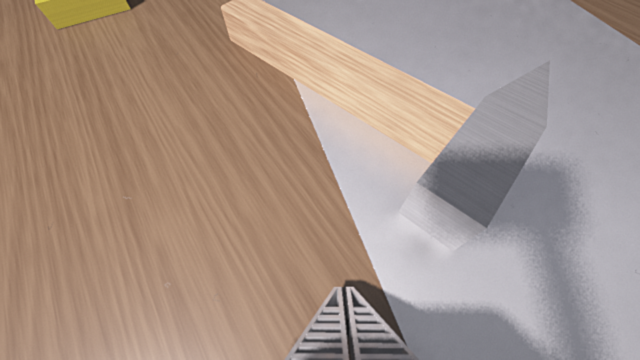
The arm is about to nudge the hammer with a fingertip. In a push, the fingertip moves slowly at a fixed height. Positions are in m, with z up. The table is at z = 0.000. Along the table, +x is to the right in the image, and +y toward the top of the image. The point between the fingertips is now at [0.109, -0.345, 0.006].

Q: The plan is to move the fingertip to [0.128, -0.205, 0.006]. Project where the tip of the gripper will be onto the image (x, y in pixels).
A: [362, 79]

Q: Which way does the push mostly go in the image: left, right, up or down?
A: up

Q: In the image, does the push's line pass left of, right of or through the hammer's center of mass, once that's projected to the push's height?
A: Left of it

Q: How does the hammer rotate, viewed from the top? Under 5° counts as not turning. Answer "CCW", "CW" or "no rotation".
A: CW
